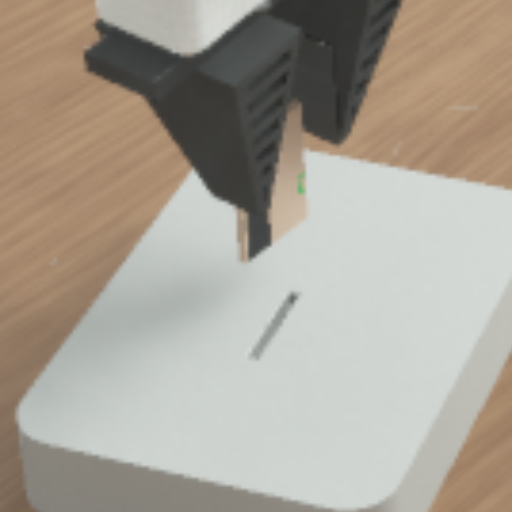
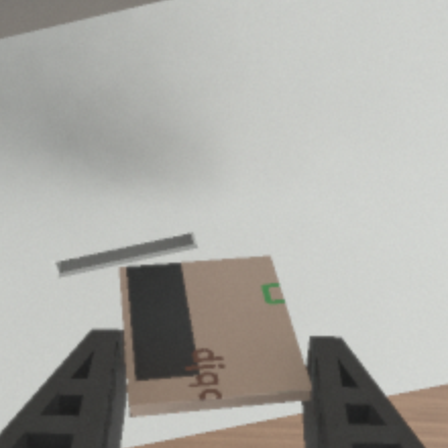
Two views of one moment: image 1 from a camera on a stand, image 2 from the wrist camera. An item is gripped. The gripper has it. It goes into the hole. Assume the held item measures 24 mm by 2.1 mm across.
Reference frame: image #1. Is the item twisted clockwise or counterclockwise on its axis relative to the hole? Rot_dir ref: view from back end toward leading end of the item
clockwise
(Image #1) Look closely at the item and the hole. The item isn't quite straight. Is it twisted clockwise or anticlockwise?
clockwise
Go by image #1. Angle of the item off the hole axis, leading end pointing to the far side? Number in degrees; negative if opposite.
-6
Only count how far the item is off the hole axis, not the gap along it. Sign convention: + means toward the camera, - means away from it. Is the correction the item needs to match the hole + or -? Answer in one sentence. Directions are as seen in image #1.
The correction is +.
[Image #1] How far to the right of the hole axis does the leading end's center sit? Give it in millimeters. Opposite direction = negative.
1.4
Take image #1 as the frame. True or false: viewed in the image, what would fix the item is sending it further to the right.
False
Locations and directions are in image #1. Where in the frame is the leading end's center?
(273, 239)
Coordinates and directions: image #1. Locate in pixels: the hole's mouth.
(273, 324)
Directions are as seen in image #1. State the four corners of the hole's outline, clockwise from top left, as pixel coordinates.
(288, 291), (298, 293), (257, 357), (247, 355)
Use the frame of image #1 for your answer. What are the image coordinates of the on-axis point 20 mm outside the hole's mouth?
(269, 257)
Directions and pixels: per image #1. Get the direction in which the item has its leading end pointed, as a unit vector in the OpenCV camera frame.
[-0.01, 0.91, 0.41]
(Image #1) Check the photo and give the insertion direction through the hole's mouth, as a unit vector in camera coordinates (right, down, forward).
[-0.02, 0.86, 0.51]
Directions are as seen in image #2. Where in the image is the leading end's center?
(195, 265)
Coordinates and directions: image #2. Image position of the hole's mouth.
(124, 255)
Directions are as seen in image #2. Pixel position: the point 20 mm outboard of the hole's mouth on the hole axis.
(119, 332)
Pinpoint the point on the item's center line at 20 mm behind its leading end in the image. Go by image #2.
(210, 345)
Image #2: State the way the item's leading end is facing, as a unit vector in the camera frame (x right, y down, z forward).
[-0.15, -0.52, 0.84]
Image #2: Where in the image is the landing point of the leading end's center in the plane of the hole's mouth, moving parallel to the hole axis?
(193, 216)
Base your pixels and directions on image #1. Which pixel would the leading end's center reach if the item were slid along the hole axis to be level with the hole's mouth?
(276, 285)
